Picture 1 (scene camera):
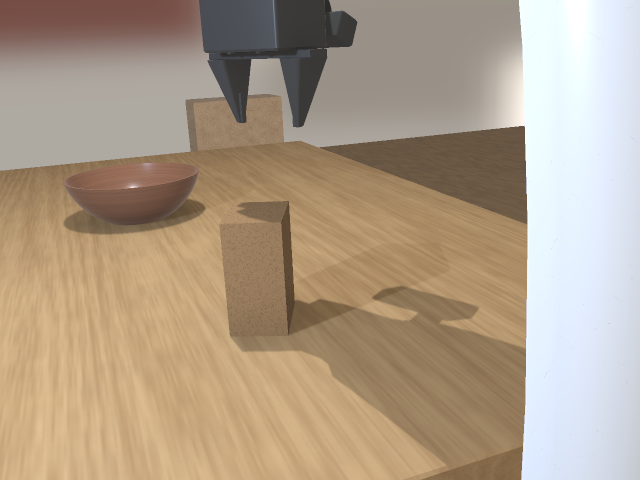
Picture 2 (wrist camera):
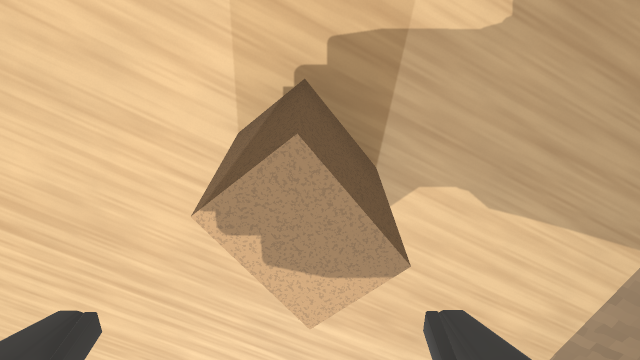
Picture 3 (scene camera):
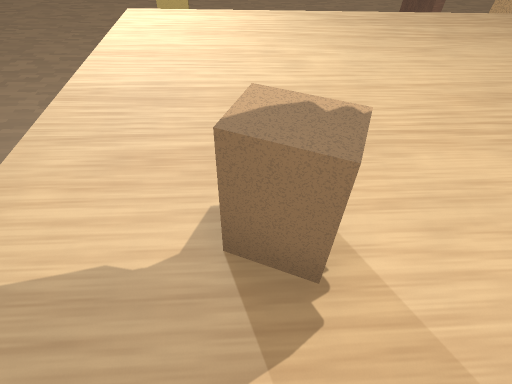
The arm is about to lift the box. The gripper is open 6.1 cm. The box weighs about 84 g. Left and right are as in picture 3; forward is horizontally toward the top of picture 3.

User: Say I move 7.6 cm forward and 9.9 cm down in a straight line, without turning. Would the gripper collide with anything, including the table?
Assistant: Yes
